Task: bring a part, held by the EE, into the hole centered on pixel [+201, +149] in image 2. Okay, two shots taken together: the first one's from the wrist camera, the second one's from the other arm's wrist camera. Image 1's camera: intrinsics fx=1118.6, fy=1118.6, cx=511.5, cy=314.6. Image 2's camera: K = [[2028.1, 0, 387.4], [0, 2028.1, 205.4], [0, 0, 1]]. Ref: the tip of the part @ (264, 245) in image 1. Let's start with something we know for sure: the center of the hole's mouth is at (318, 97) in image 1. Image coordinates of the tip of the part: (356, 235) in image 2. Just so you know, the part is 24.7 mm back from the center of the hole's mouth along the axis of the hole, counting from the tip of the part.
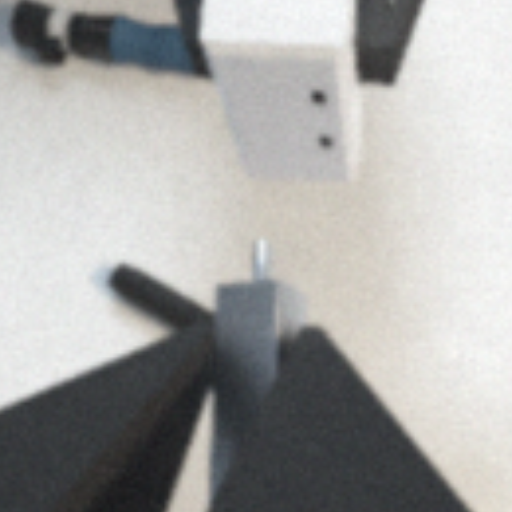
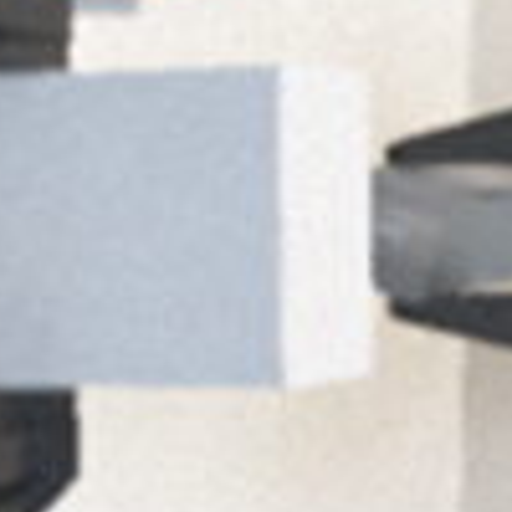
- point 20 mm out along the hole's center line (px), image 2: (310, 154)
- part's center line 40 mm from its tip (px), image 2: (486, 222)
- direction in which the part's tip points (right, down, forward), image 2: [-0.31, 0.02, -0.95]
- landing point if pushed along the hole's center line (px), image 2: (227, 242)
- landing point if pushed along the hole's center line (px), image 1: (273, 90)
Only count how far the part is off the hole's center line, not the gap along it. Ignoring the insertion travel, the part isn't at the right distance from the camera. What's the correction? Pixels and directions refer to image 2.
Move it farther from the camera.
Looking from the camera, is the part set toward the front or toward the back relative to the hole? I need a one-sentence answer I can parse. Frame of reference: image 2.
It is set toward the front.
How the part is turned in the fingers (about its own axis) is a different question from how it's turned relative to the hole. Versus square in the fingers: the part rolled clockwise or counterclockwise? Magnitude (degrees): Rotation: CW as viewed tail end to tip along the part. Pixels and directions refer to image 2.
counterclockwise, 18°
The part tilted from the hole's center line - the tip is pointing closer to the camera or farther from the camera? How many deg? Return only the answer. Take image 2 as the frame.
closer, 2°
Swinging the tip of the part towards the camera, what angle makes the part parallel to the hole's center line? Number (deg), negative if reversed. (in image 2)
-2
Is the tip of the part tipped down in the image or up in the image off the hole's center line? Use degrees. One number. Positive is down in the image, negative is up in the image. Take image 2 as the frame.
1
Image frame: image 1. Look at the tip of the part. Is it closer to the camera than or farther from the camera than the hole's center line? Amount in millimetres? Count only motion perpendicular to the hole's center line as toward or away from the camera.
closer, 1 mm
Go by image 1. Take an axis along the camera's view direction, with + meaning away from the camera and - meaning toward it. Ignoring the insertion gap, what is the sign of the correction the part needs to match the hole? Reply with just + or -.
+
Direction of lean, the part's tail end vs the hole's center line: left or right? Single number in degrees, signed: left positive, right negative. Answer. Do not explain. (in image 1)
-1
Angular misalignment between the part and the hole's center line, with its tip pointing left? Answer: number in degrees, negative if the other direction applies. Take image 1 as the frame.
1
